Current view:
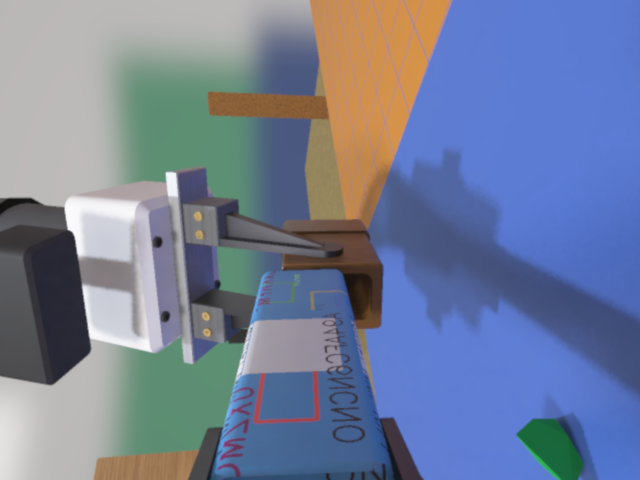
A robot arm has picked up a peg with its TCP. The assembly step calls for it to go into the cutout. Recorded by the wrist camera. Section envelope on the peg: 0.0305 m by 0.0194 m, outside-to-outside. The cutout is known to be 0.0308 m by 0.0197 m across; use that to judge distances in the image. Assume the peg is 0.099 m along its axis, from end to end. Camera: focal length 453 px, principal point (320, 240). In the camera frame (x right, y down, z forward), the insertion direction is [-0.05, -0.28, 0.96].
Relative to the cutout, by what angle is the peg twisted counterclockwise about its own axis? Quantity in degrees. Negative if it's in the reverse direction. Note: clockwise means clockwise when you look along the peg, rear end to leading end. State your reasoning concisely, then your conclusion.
Across its leading end, its midline runs from (265, 295) to (340, 292)
Matched to the cutout, that would run from (265, 294) to (340, 293)
So it's rolled about 1° counterclockwise
Answer: 1

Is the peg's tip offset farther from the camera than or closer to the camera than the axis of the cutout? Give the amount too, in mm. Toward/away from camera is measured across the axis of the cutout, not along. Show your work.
Leading end at (303, 293), cutout at (332, 297)
Gap along the axis ≈ 3.2 mm
Pushed straight in, it lands at (302, 290)
Its miss has a component of 10.5 px closer to the camera
Scale that way ≈ 2.4 px/mm
Offset = 10.5 / 2.4 = 4.4 mm
Answer: 4.4 mm closer

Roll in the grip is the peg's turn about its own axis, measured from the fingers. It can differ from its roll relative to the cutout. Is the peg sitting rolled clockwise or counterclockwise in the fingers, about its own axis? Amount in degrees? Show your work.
Across its leading end, its midline runs from (265, 295) to (340, 292)
Square in the fingers, that would run from (265, 295) to (340, 292)
So it's rolled about 0°
Answer: 0°

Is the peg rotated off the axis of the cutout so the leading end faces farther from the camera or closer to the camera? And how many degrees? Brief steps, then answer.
If it were straight, the peg would be seen about 23° from end-on
It's seen about 22° from end-on
Its rear end leans 23 - 22 = 1° closer to the camera, so its leading end points farther from the camera
Answer: 1° farther

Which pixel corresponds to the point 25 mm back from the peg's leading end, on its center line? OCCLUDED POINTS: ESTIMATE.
(303, 322)

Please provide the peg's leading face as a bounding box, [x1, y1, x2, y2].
[264, 270, 340, 316]

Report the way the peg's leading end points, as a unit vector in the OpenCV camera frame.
[-0.04, -0.26, 0.97]

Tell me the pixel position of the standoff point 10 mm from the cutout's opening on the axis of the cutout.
(334, 308)

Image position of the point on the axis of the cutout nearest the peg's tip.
(333, 301)
